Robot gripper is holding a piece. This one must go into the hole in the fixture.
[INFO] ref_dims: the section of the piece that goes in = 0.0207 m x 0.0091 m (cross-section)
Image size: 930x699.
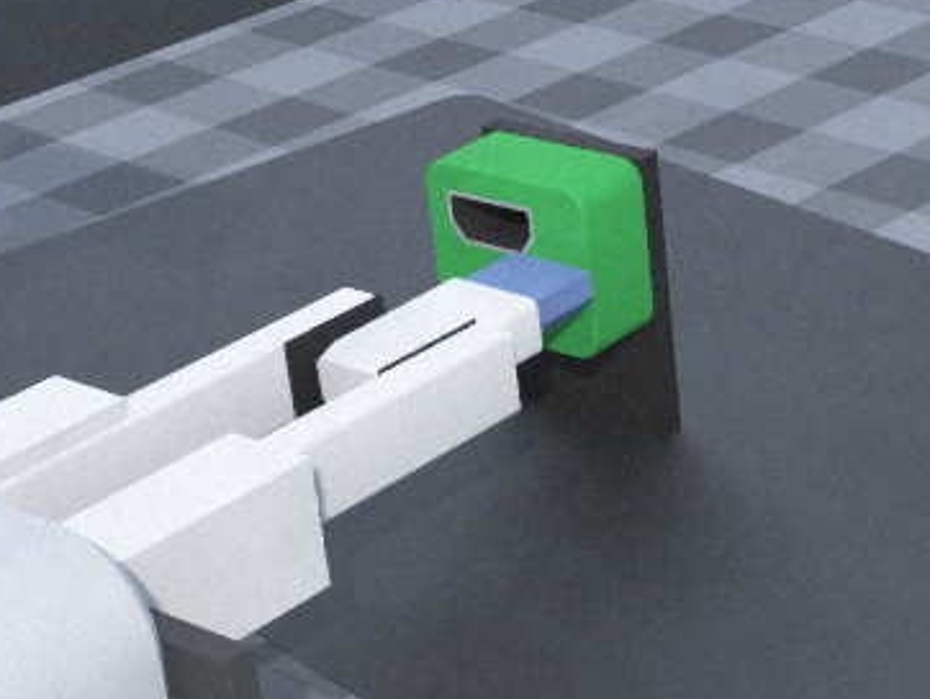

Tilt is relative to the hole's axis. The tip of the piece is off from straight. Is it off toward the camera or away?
toward
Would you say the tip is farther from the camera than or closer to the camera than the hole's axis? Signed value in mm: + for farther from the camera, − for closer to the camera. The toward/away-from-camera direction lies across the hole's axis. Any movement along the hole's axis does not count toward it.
-9.3
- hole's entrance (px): (491, 224)
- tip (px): (555, 281)
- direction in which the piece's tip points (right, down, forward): [0.65, -0.40, 0.65]
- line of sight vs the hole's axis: 48 degrees
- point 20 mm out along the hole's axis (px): (425, 259)
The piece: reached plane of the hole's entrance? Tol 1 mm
yes
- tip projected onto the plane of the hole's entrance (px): (558, 280)
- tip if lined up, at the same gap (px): (489, 225)
